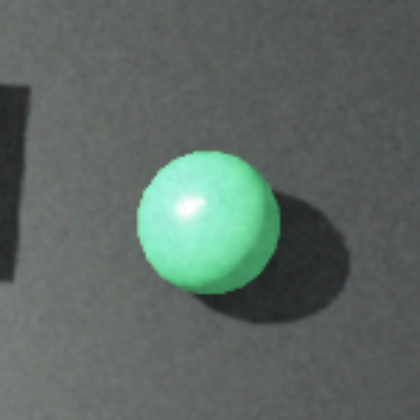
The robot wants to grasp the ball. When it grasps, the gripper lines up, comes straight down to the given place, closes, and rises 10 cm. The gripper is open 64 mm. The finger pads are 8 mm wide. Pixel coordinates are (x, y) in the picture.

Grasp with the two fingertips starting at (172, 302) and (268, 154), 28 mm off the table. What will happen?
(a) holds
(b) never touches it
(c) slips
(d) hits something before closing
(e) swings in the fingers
a
